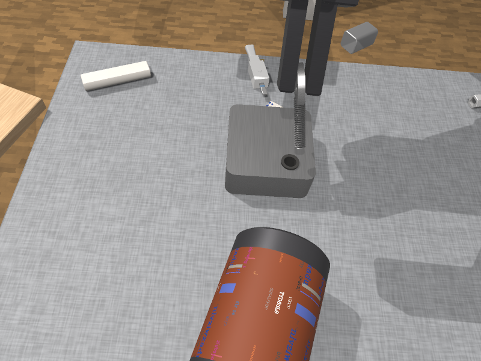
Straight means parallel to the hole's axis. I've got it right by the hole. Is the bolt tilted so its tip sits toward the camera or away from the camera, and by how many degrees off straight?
Tip toward the camera, 29°
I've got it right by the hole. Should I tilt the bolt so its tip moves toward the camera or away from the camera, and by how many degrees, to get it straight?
Tip away from the camera, 29°
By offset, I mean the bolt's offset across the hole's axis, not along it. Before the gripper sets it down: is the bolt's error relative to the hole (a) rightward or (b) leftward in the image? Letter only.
a
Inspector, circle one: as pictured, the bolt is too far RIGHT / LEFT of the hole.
Right
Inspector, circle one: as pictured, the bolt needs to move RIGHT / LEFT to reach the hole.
Left
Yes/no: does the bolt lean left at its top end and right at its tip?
yes
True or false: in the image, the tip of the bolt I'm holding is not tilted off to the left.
True
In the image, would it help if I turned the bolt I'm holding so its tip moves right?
No
